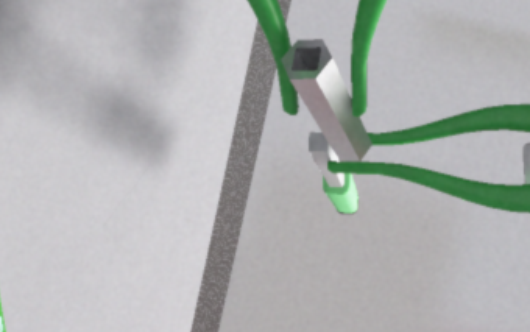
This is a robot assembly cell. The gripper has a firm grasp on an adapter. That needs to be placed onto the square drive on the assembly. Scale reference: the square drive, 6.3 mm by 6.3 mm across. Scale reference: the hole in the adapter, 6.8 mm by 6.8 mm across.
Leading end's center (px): [352, 144]
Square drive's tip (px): [318, 141]
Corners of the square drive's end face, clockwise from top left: [309, 131], [328, 132], [327, 151], [308, 151]
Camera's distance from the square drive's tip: 19.1 cm
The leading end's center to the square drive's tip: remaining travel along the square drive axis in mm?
Hard to tell when looking along the axis: probably 0 to 10 mm. A side view would help.
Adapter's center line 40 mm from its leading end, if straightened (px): [344, 111]
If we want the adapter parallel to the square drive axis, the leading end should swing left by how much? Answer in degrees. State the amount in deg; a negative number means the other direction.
10
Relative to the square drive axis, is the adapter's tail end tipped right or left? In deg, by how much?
Left, 10°
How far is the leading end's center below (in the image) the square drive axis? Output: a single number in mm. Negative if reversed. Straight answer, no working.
2
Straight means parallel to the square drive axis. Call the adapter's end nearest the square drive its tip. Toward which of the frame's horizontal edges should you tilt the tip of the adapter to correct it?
Toward the top edge
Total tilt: 17°
